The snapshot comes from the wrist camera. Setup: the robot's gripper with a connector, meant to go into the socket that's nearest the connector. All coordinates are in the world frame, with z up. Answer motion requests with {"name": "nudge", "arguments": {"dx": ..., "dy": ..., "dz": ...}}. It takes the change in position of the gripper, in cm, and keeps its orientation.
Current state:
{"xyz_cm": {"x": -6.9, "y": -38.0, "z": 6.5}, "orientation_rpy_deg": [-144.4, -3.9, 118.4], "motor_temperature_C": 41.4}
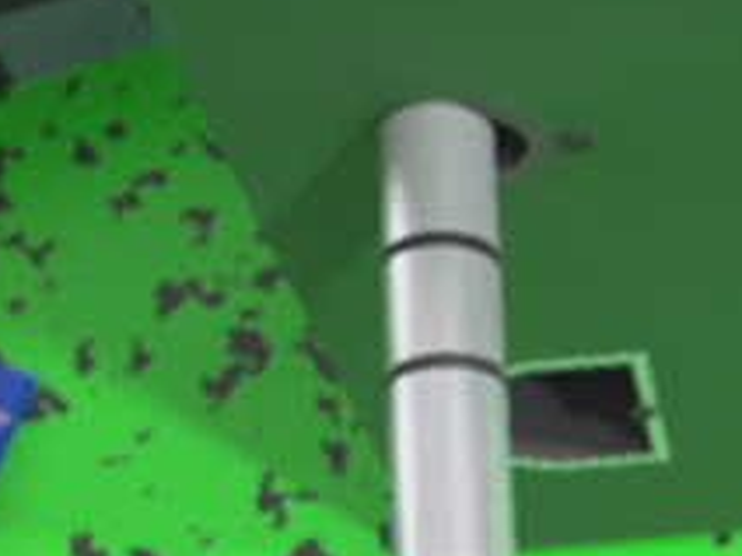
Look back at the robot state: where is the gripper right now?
{"x": -6.9, "y": -38.0, "z": 6.5}
